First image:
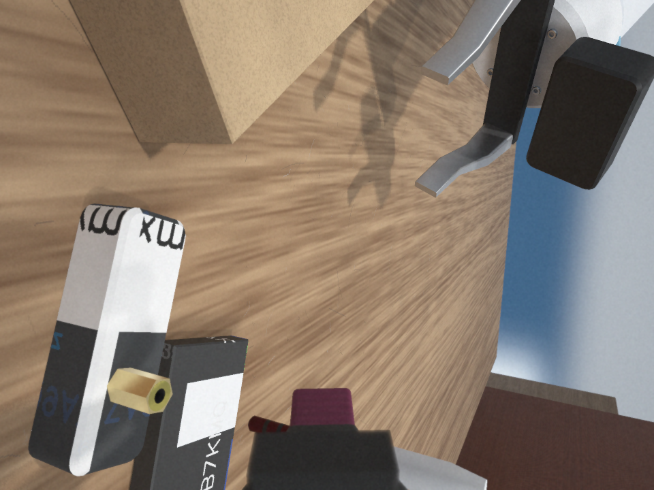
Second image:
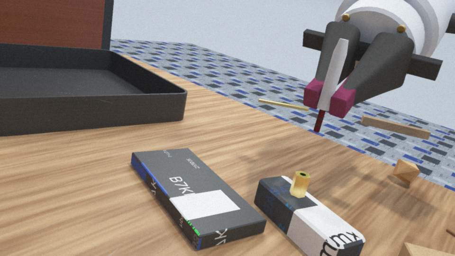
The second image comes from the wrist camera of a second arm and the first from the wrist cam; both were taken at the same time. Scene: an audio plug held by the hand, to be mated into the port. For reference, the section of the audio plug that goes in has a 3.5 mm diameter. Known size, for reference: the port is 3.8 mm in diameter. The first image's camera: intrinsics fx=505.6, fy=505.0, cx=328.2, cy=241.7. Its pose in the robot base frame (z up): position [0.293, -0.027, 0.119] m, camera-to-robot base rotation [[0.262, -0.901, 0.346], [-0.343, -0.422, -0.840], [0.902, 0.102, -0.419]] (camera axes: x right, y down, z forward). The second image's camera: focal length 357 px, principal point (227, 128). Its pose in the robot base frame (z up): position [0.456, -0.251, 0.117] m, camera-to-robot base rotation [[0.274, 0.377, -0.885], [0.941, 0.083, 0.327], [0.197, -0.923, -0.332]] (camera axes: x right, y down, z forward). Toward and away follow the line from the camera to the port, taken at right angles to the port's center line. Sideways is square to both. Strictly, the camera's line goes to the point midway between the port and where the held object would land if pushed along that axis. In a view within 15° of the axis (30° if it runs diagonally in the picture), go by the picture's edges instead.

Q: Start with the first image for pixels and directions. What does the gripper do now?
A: It's lined up and straight, so slide it straight in.
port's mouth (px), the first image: (159, 395)
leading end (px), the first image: (251, 422)
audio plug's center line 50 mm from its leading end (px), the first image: (472, 488)
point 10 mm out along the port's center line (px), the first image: (190, 405)
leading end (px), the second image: (316, 131)
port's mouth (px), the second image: (302, 174)
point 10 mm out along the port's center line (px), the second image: (307, 159)
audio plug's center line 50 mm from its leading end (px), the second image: (342, 43)
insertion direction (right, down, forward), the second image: [-0.20, 0.92, 0.33]
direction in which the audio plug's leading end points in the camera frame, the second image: [-0.20, 0.92, 0.33]
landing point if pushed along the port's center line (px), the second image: (303, 174)
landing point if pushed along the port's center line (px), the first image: (159, 395)
